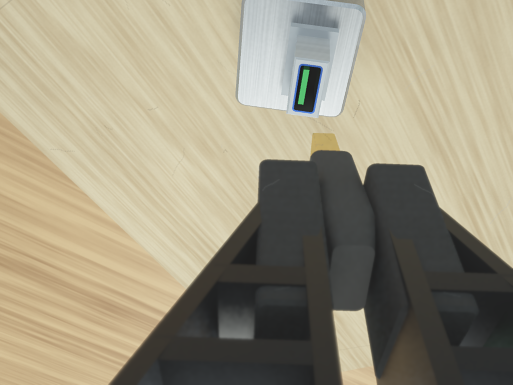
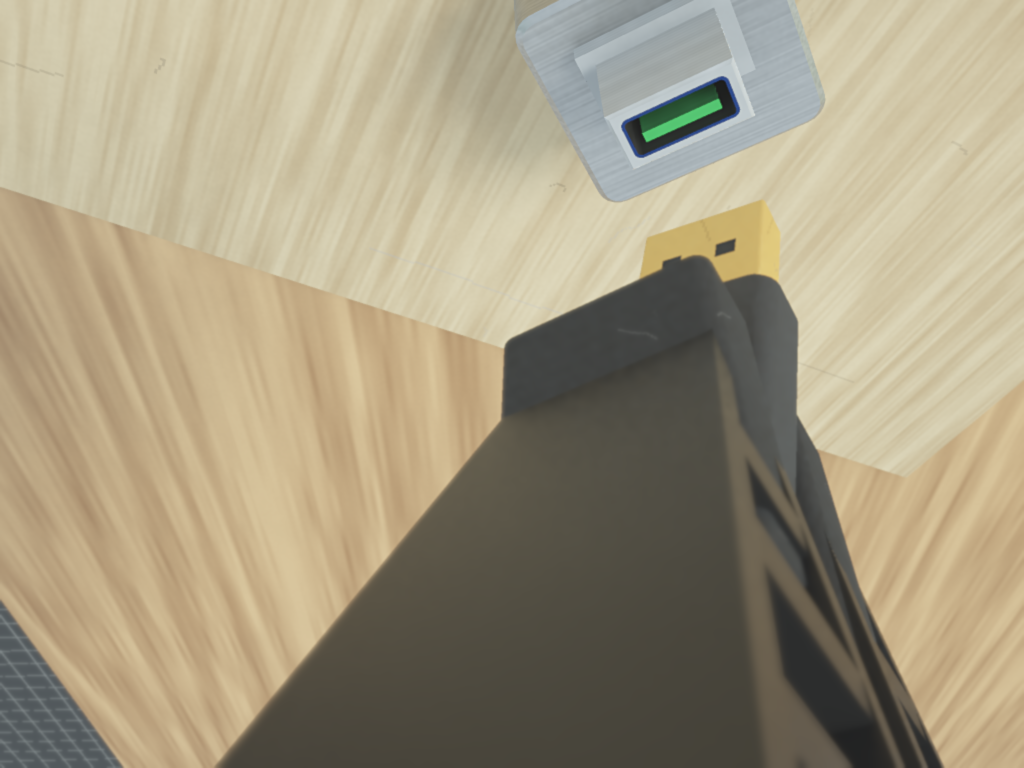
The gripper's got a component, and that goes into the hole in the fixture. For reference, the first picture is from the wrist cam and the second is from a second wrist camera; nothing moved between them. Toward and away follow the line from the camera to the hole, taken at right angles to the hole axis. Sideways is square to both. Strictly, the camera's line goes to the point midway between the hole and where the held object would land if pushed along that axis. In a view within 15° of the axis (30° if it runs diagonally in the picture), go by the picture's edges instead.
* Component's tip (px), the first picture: (320, 159)
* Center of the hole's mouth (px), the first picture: (307, 89)
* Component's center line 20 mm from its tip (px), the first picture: (332, 210)
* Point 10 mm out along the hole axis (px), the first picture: (305, 111)
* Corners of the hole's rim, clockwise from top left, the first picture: (300, 64), (321, 67), (312, 112), (293, 109)
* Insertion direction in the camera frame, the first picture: [0.11, -0.66, 0.75]
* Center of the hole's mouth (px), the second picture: (680, 118)
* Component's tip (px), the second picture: (712, 234)
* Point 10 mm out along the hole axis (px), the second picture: (693, 166)
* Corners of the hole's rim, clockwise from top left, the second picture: (622, 124), (724, 77), (738, 112), (639, 156)
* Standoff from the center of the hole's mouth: 27.1 mm
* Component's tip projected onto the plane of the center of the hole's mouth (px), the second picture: (673, 90)
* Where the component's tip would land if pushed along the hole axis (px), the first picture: (321, 93)

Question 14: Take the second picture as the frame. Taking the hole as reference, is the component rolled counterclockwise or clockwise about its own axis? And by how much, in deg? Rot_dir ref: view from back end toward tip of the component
4° counterclockwise

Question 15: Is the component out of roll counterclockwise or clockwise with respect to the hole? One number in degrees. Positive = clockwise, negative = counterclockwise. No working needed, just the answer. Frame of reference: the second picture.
-4

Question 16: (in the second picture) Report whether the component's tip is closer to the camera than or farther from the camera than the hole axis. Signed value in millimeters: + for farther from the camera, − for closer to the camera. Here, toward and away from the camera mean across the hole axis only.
-3.8

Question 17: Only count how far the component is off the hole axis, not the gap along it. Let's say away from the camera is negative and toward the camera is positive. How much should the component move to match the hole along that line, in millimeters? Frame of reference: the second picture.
-3.8 mm

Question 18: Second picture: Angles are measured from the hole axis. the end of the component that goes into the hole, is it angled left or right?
right

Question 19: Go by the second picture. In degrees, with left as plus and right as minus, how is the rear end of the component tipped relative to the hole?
+13°

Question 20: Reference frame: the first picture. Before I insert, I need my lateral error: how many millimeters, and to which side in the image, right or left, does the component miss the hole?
3.6 mm, right

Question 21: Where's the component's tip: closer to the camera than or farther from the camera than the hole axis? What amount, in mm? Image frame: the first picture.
1.1 mm farther

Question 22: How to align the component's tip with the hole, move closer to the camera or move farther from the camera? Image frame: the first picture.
Closer
